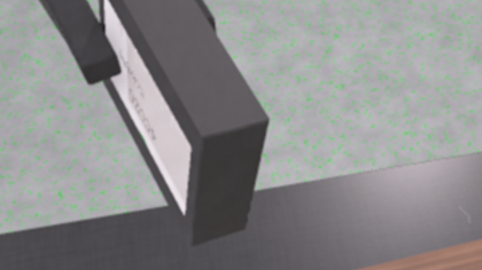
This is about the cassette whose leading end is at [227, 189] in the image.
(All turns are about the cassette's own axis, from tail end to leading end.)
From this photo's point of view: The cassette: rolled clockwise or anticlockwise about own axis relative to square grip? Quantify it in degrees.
clockwise, 12 degrees
